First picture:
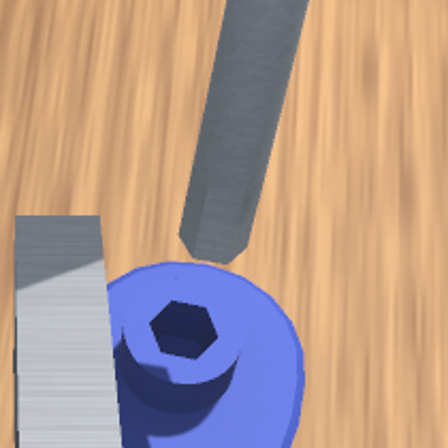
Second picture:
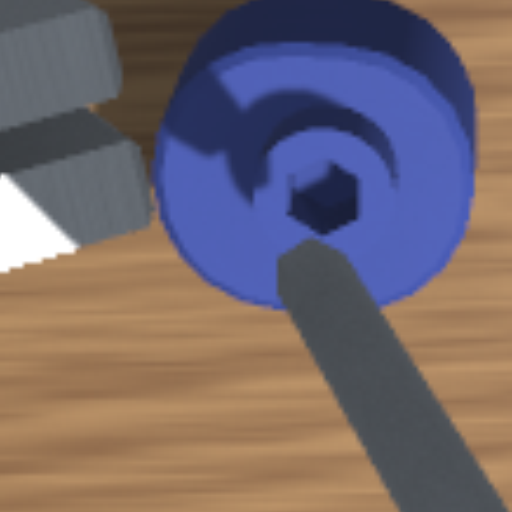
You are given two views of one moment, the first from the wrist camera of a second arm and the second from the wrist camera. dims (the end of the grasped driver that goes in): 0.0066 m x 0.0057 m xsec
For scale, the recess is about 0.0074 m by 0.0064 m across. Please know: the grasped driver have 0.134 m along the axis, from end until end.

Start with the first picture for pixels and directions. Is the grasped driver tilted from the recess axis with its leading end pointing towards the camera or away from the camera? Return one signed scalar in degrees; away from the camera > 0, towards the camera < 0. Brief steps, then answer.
Leading end at (212, 244)
20 mm back along its center line: (250, 76)
If it were straight, that would be at (242, 121)
The difference has a component of 50.9 px away from the camera
At about 9.49 px/mm, that's 50.9 / 9.49 = 5.4 mm
Its back end leans asin(5.4 / 20) = 16° that way, so its leading end points towards the camera
So: -16
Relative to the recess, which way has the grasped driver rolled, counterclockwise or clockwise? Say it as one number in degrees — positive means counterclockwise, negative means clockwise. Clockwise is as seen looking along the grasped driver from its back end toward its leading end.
2
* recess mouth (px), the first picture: (183, 329)
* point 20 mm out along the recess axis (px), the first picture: (207, 230)
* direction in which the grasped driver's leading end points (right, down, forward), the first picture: [-0.07, 0.71, 0.70]
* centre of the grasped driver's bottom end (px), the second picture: (309, 272)
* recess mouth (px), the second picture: (323, 197)
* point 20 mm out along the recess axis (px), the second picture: (308, 272)
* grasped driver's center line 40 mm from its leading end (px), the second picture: (422, 460)
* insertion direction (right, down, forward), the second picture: [0.01, -0.44, 0.90]
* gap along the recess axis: 17.8 mm
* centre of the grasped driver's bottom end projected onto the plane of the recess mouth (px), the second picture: (323, 204)
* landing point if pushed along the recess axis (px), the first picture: (190, 331)
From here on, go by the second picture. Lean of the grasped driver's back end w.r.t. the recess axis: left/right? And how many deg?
right, 15°
